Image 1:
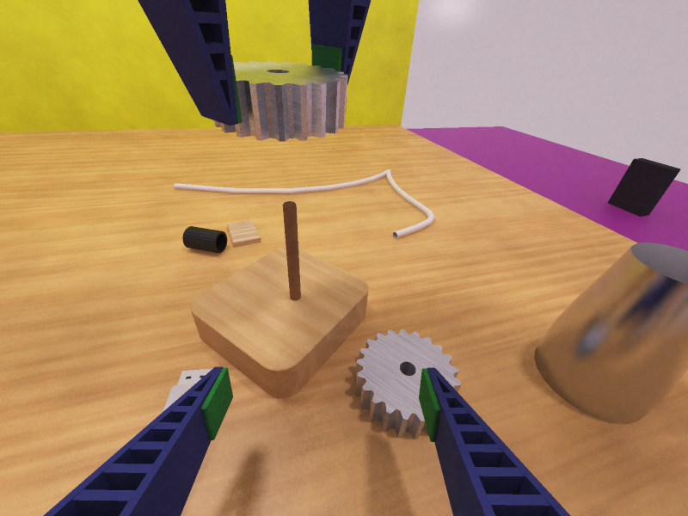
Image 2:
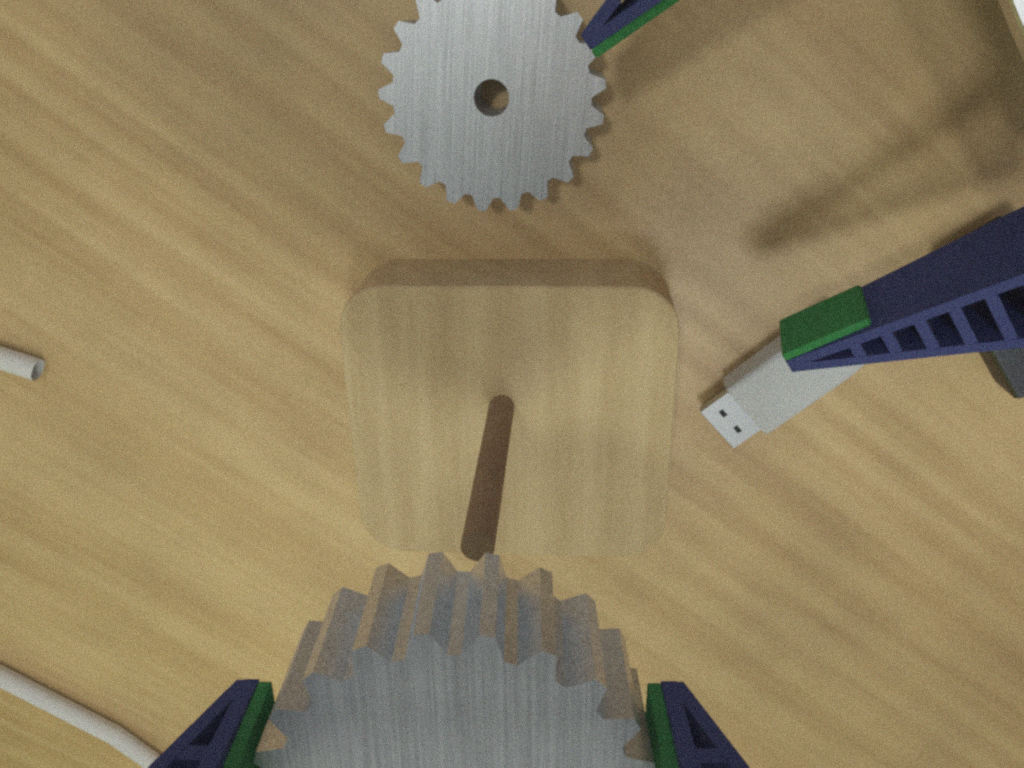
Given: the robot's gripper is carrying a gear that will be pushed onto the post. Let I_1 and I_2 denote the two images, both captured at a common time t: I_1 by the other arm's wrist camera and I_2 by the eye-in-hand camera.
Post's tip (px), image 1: (289, 203)
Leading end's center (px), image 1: (281, 119)
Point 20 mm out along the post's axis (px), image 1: (286, 158)
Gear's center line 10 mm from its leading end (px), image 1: (279, 90)
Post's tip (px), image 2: (477, 548)
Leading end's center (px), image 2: (464, 700)
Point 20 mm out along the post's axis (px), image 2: (463, 627)
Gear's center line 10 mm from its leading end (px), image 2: (458, 758)
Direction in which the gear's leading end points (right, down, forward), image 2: [0.01, -0.37, 0.93]
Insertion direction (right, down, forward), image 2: [0.07, -0.42, 0.90]
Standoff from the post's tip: 35.2 mm
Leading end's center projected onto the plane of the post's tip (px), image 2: (487, 546)
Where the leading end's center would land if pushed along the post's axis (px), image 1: (287, 205)
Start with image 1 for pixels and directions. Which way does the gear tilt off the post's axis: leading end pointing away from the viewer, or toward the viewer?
Away
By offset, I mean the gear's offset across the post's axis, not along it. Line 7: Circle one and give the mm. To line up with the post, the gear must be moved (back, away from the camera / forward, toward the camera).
Back, away from the camera, 1.7 mm
